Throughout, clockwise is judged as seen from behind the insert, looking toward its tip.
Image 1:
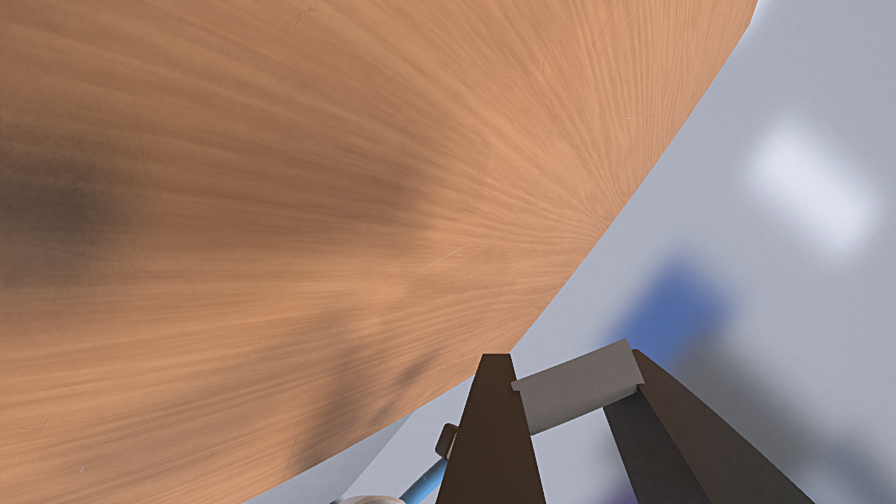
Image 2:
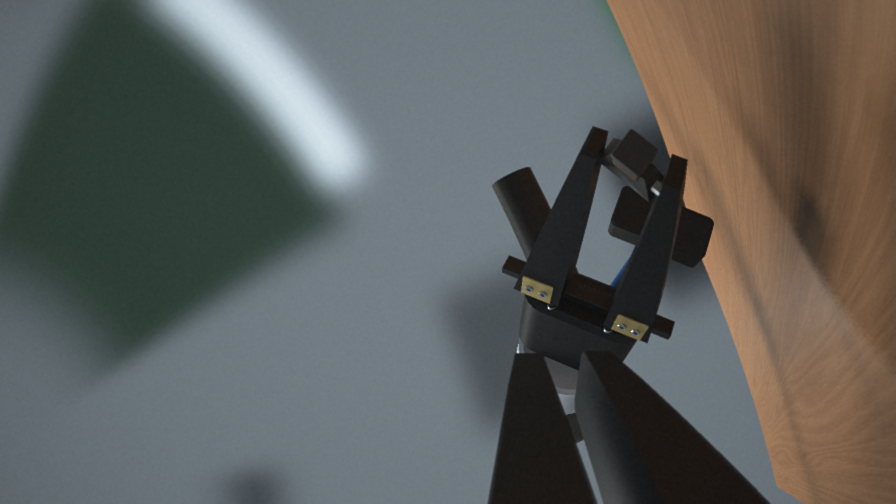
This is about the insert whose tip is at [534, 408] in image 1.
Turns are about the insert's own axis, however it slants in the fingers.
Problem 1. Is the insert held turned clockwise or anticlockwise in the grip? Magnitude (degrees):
anticlockwise, 19°

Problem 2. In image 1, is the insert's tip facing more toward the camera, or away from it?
away

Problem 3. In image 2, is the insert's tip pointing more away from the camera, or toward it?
toward

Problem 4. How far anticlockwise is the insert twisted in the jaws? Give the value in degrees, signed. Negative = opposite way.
19
